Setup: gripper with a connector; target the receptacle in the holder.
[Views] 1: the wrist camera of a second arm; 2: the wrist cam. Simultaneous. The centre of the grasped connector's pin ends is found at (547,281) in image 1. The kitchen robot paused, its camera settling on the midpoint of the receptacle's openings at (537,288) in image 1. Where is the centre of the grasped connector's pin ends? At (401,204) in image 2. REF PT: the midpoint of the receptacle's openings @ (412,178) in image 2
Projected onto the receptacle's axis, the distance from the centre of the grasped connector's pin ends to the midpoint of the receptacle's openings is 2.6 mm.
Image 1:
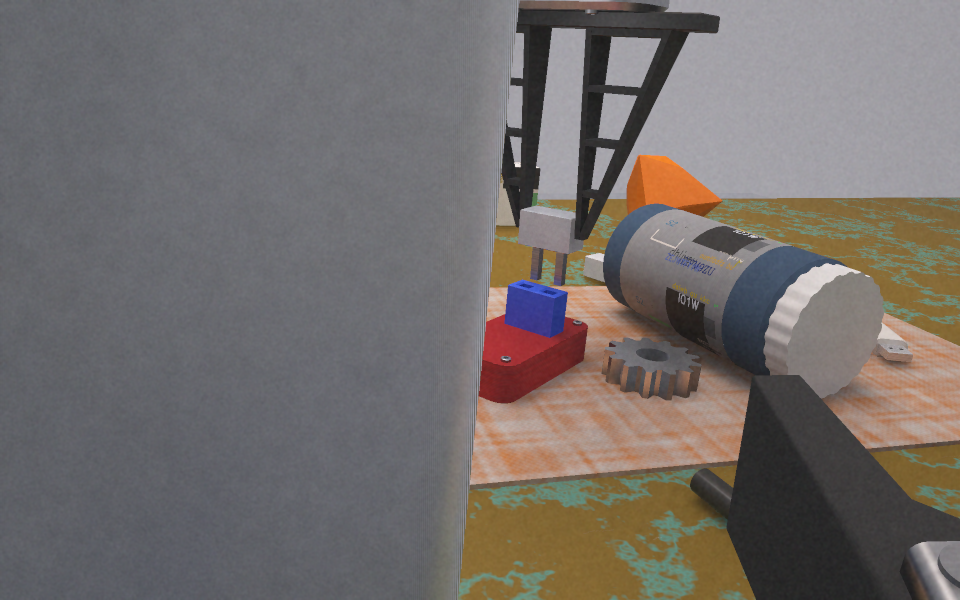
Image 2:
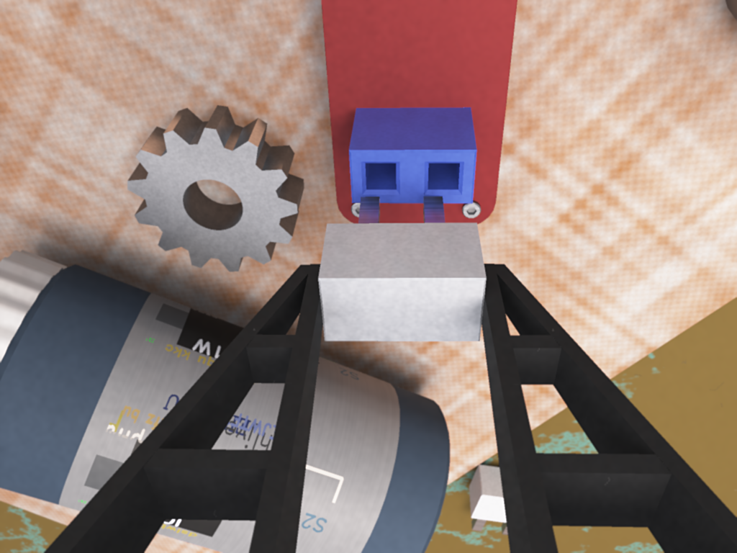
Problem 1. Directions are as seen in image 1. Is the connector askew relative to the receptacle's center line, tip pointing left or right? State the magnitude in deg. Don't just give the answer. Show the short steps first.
Tip at (547,281)
30 mm back along its center line: (552,214)
If it were straight, that would be at (554,214)
The difference has a component of 2.0 px left
At about 2.34 px/mm, that's 2.0 / 2.34 = 0.9 mm
Its tail end leans asin(0.9 / 30) = 2° that way, so its tip points right
=> 2° right
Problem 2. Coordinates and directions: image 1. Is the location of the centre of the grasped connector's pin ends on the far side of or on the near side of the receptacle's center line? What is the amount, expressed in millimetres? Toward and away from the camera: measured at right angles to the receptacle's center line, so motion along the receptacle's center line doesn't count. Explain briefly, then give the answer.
Image 1: tip at (547,281), receptacle at (537,288)
Image 2: tip at (401,204), receptacle at (412,178)
Let g be the gap along the axis, d the offset away from image 1's camera, and s the offset to the right in image 1
s ≈ 3.8 mm
In image 1 it looks 3.3 mm out along the axis: 0.96 g + 0.29 d = 3.3
In image 2 it looks 5.0 mm out along the axis: 0.51 g + 0.75 d + 0.42 s = 5.0
Solving: g = 2.6 mm, d = 2.8 mm
=> 2.8 mm to the far side
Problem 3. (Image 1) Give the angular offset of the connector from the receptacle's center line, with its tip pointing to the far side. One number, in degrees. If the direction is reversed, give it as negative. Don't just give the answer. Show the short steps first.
If it were straight, the connector would be seen about 74° from end-on
It's seen about 73° from end-on
Its tail end leans 74 - 73 = 1° to the near side, so its tip points to the far side
=> 1
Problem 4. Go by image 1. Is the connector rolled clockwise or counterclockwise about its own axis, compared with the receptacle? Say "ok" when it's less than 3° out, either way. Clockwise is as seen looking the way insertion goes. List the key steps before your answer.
Across its tip, its midline runs from (532,277) to (562,285)
Matched to the receptacle, that would run from (532,277) to (562,285)
So it's rolled about 0°
=> ok
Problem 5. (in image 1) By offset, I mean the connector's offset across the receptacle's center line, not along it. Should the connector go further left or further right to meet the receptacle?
left
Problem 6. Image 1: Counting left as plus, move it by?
3.8 mm
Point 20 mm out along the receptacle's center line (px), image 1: (542,243)
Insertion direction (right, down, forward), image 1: [-0.08, 0.95, 0.31]
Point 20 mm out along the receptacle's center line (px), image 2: (411,240)
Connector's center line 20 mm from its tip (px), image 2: (401,267)
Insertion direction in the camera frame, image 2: [0.06, -0.63, 0.77]
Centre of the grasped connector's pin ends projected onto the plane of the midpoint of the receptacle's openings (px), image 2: (401,197)
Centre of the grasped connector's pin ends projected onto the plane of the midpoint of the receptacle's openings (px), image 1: (546,287)
